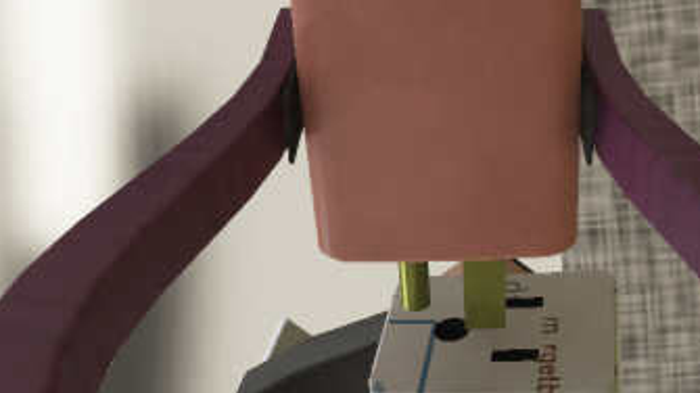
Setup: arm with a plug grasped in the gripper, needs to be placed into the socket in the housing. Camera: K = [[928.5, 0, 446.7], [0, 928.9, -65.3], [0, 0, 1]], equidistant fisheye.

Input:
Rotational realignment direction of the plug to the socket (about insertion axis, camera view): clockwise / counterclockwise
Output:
clockwise

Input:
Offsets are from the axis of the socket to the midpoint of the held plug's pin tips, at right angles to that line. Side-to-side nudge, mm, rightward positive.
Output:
4.8 mm

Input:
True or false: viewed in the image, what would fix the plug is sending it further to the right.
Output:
True

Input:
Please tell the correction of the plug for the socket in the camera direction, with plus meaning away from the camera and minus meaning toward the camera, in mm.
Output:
-1.4 mm

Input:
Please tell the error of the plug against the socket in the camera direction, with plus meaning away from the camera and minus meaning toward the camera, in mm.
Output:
+1.4 mm

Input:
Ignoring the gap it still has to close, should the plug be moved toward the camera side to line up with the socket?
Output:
Yes

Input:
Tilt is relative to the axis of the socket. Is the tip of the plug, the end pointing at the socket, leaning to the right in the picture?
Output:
No

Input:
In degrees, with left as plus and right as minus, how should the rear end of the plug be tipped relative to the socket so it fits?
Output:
+6°

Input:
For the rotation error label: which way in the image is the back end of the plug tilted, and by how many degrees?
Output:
Right, 6°

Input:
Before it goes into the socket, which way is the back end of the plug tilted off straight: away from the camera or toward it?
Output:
The back end is tilted 2° away from the camera.

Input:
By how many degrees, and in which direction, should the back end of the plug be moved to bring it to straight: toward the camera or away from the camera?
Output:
2°, toward the camera

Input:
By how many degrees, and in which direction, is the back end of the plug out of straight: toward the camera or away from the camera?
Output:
2°, away from the camera
